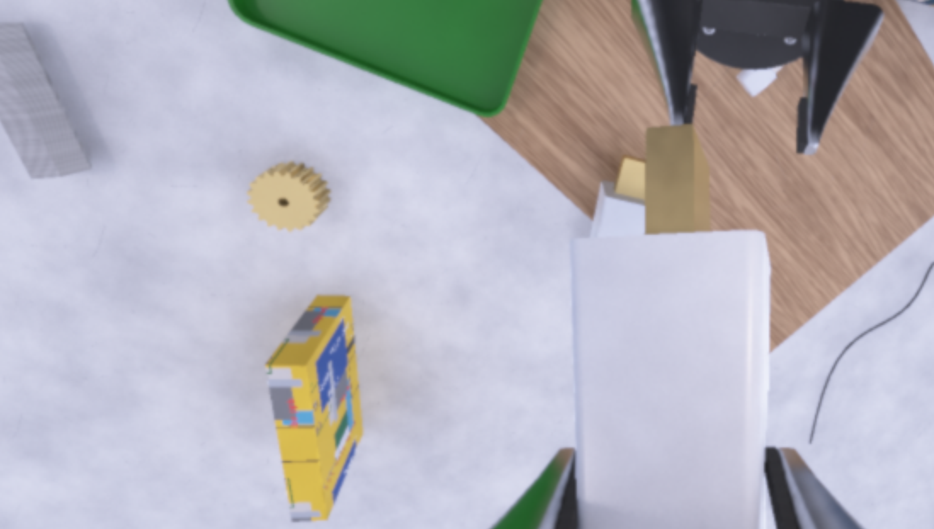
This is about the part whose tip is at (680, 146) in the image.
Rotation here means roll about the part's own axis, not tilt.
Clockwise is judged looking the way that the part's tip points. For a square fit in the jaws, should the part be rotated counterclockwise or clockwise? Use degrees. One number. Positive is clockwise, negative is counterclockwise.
11.0
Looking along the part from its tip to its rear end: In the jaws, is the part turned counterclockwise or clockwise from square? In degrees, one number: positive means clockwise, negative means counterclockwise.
11.0
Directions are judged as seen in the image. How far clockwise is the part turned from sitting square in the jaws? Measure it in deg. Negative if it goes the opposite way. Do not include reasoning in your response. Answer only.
-11.0
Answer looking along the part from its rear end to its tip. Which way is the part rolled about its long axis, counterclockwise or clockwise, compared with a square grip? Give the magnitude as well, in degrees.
counterclockwise, 11.0°
